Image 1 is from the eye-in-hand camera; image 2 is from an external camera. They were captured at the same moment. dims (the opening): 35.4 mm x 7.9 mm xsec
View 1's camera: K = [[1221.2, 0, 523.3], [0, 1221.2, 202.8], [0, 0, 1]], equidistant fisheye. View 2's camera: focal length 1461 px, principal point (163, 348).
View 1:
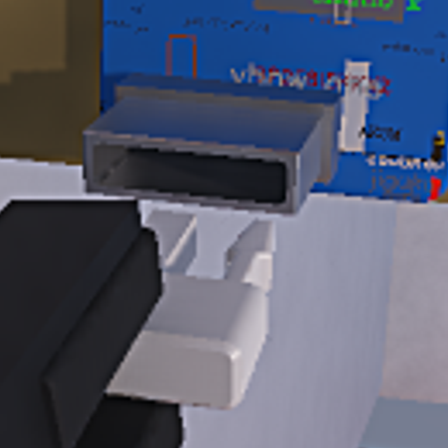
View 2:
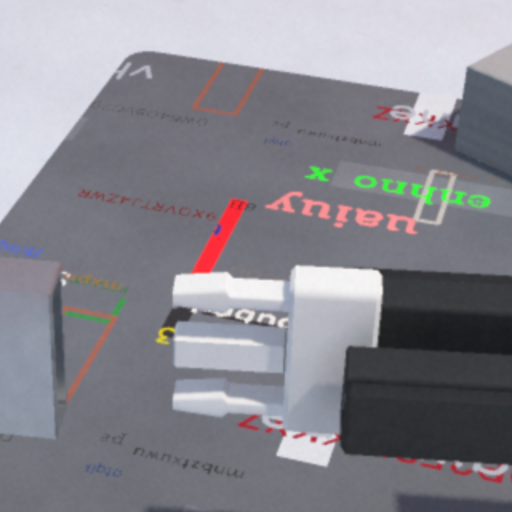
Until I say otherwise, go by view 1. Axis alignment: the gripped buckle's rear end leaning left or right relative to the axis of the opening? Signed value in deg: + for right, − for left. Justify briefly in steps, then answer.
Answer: Leading end at (175, 230)
10 mm back along its center line: (158, 257)
If it were straight, that would be at (157, 254)
The difference has a component of 0.6 px right
At about 6.43 px/mm, that's 0.6 / 6.43 = 0.1 mm
Its rear end leans asin(0.1 / 10) = 1° that way, so its leading end points left
Answer: 1

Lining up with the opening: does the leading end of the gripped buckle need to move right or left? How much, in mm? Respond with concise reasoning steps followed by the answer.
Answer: Leading end at (175, 230), opening at (187, 173)
Gap along the axis ≈ 24.7 mm
Pushed straight in, it lands at (214, 180)
Its miss has a component of 26.6 px right
Scale that way ≈ 5.52 px/mm
Offset = 26.6 / 5.52 = 4.8 mm
Answer: Left, 4.8 mm

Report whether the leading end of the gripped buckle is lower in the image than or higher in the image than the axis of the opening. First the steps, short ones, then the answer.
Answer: Leading end at (175, 230), opening at (187, 173)
Gap along the axis ≈ 24.7 mm
Pushed straight in, it lands at (214, 180)
Its miss has a component of 6.5 px toward the bottom of the picture
Scale that way ≈ 5.54 px/mm
Offset = 6.5 / 5.54 = 1.2 mm
Answer: Lower

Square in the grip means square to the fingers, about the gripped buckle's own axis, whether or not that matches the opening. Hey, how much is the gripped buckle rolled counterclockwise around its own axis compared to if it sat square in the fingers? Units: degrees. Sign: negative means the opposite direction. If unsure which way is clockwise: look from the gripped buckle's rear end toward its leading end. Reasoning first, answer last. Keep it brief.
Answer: Across its leading end, its midline runs from (82, 219) to (273, 242)
Square in the fingers, that would run from (82, 230) to (273, 231)
So it's rolled about 7° clockwise
Answer: -7

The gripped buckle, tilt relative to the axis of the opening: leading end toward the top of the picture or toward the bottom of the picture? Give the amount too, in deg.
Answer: Up, 2°

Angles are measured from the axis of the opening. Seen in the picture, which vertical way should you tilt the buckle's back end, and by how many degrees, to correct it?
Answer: Up, 2°
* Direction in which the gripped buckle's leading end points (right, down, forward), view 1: [0.00, -0.37, 0.93]
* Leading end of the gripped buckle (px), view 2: (174, 343)
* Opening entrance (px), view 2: (59, 352)
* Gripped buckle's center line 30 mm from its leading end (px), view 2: (317, 352)
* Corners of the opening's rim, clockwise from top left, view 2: (60, 274), (66, 404), (58, 427), (52, 296)
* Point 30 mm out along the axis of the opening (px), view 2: (198, 366)
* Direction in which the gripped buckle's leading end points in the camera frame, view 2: [-0.99, -0.06, 0.09]
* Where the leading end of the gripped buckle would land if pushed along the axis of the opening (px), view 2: (59, 332)

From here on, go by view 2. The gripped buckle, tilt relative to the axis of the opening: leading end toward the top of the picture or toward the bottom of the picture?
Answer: Down
